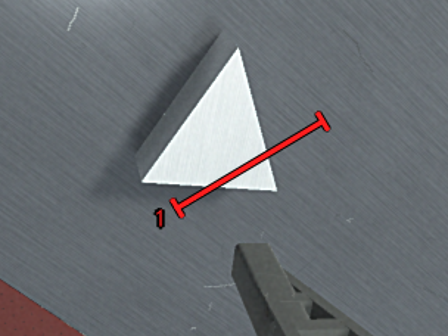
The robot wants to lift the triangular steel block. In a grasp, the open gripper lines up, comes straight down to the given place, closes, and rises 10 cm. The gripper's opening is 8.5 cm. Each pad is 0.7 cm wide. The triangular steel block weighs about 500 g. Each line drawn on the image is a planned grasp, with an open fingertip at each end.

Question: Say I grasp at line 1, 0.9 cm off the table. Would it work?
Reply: No.
